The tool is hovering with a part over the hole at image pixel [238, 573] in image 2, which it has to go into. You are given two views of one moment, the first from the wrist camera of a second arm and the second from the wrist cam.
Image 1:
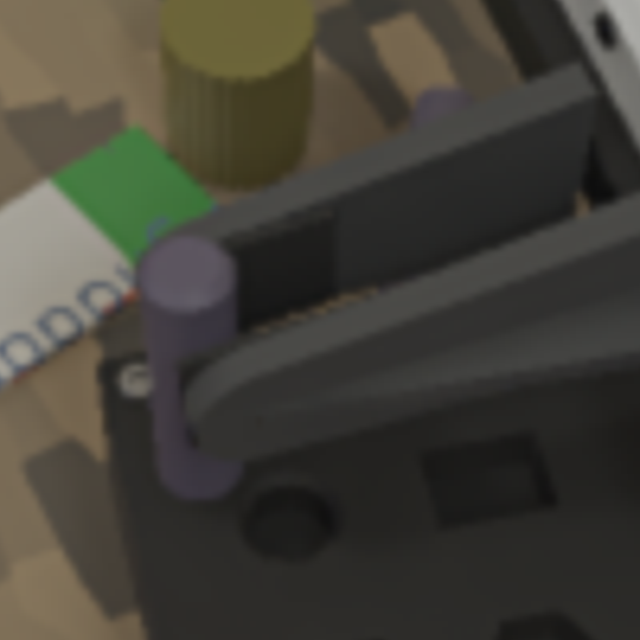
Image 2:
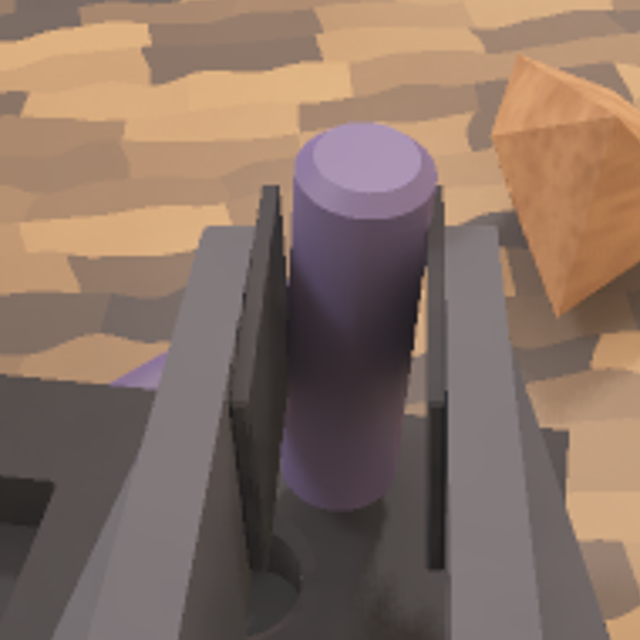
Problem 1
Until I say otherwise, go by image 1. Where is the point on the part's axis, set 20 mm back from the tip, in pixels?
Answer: (194,381)
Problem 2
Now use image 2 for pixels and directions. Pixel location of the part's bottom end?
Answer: (338,470)
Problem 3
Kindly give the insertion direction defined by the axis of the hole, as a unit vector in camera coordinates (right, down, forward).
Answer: [0.00, 0.76, 0.65]
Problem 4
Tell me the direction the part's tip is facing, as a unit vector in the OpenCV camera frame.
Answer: [-0.10, 0.75, 0.65]
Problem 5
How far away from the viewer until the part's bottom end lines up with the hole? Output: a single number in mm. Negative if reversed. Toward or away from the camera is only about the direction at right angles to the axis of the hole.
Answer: -8.2
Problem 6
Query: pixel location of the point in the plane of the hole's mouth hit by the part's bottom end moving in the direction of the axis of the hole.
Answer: (339,490)
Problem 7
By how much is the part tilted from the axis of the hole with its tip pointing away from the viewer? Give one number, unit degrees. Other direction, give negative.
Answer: 2
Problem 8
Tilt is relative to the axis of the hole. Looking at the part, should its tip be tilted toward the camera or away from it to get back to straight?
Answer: toward
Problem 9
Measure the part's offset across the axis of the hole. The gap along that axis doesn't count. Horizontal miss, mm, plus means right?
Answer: 11.0 mm
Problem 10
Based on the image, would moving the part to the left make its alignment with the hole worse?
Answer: No
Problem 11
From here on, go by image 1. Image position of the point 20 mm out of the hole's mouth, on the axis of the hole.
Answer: (293,444)
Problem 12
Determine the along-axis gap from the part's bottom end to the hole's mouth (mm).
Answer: 3.3
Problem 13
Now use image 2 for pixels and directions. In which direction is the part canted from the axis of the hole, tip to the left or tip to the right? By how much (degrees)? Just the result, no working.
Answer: 5° left
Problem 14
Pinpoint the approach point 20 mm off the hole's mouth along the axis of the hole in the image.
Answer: (217,445)
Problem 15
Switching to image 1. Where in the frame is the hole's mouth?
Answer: (290,518)
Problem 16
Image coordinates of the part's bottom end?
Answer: (200,471)
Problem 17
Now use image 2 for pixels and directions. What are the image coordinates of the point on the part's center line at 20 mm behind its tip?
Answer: (350,340)
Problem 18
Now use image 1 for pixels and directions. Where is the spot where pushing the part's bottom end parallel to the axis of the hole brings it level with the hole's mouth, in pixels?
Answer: (201,483)
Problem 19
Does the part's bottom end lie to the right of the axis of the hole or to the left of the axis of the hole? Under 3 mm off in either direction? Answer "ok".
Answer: left
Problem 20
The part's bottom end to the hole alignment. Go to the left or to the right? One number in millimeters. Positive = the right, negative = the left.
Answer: 12.6
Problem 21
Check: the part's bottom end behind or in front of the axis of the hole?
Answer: behind
